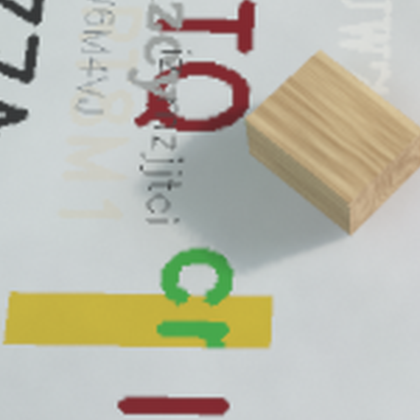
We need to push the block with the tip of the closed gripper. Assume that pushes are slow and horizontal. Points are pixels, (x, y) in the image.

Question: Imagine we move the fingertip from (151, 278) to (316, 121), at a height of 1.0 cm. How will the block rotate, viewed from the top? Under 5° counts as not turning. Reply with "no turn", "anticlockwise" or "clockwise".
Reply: clockwise
